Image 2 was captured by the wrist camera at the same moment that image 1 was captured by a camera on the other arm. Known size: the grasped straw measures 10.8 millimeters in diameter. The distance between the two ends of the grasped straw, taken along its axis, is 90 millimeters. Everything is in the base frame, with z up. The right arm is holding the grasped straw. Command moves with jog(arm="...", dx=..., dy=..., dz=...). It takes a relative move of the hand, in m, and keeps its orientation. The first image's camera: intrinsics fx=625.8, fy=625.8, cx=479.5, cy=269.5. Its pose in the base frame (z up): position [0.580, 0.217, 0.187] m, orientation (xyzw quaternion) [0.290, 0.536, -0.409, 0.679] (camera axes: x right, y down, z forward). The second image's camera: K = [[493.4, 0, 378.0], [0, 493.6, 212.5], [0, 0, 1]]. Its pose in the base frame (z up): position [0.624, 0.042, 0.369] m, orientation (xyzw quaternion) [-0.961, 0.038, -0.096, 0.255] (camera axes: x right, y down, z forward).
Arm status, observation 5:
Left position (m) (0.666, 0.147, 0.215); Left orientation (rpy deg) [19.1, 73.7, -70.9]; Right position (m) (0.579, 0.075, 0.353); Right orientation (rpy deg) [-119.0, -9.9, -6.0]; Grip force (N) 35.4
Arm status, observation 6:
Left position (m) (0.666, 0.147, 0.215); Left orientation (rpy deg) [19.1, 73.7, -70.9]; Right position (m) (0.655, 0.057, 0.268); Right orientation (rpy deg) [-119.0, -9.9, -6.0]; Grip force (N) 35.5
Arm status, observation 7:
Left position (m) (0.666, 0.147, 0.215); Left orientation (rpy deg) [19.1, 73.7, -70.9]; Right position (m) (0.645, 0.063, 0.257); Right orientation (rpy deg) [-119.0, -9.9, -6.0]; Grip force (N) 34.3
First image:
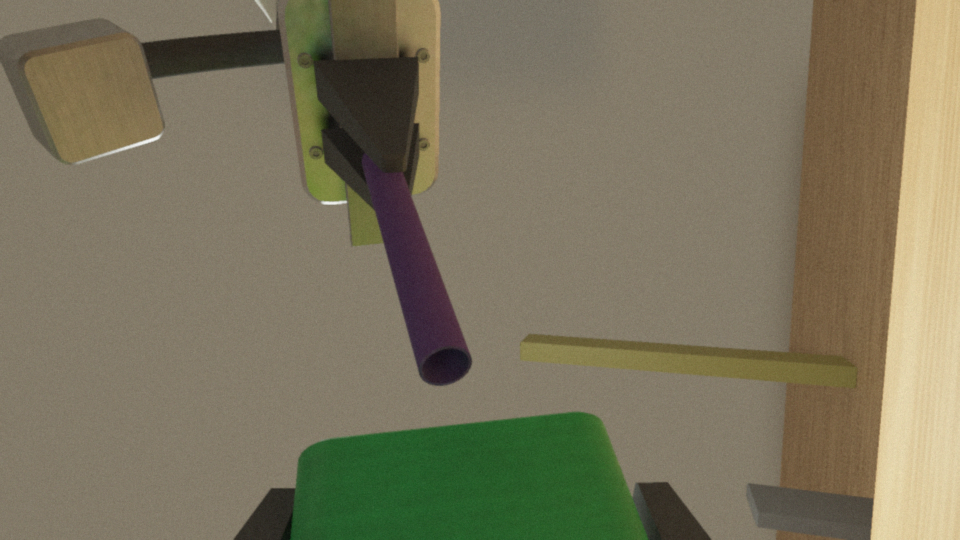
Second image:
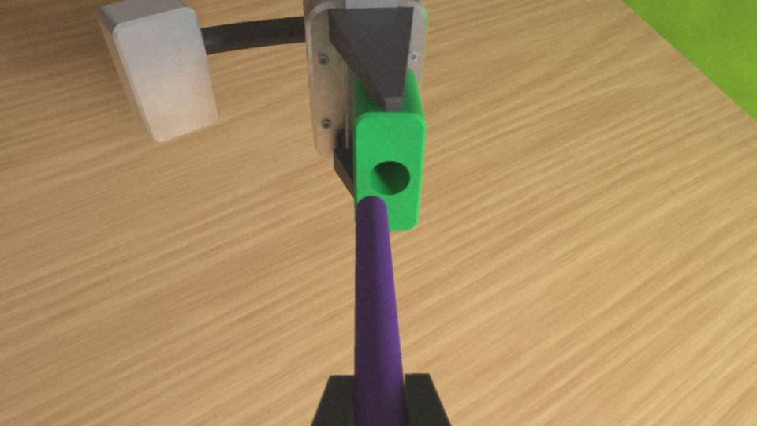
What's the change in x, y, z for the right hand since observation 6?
(-0.010, 0.006, -0.011)

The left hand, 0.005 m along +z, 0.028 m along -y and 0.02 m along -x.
jog(arm="left", dx=-0.020, dy=-0.028, dz=0.005)

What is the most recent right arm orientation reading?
[-119.0, -9.9, -6.0]
